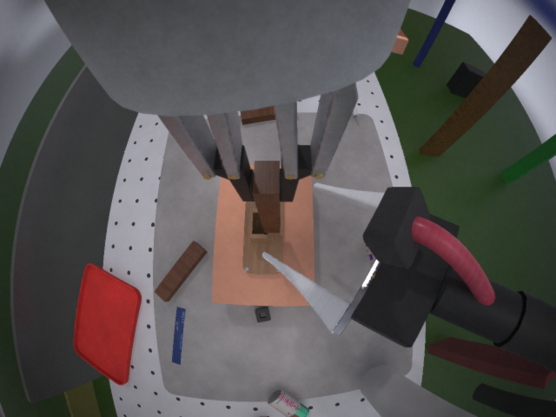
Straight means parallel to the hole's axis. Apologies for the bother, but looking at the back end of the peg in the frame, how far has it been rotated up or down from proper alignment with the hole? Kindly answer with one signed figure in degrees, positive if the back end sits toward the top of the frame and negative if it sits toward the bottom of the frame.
+2°

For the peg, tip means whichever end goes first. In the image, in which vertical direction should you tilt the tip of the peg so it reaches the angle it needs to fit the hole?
Up

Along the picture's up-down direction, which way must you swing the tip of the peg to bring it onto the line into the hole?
Upward

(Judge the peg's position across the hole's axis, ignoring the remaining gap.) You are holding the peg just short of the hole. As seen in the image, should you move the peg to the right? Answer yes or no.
No

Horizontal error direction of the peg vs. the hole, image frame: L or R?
R

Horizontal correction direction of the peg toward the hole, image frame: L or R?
L
